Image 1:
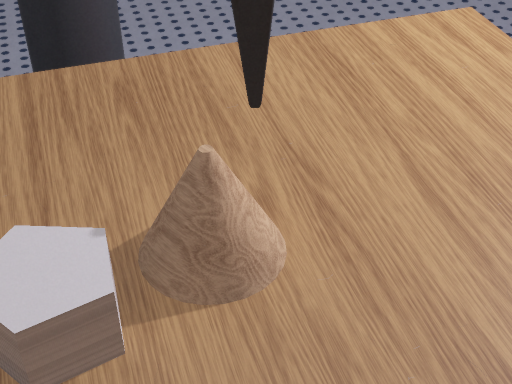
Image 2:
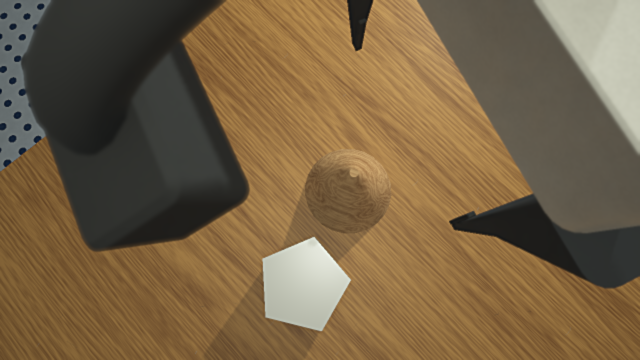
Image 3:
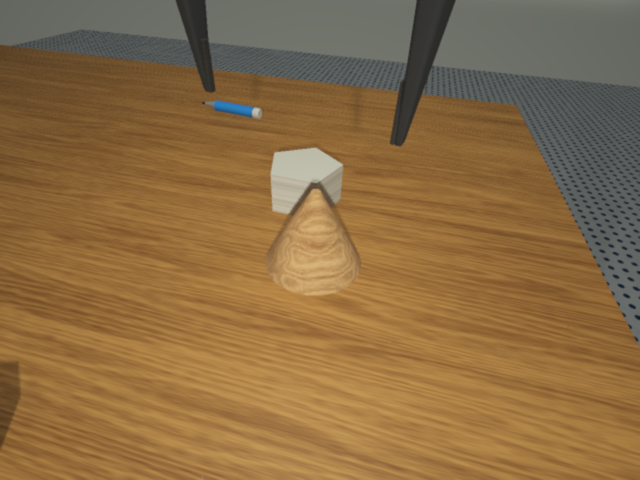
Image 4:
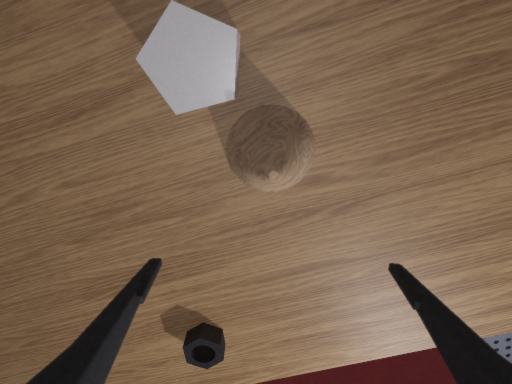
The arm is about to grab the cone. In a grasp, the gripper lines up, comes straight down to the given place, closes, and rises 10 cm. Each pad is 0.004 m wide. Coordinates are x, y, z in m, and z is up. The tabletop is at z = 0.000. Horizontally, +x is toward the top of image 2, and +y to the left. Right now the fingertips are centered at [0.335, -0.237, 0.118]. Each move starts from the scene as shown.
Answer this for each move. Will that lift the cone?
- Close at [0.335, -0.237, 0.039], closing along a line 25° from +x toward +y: No.
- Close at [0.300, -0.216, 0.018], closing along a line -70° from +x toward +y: No.
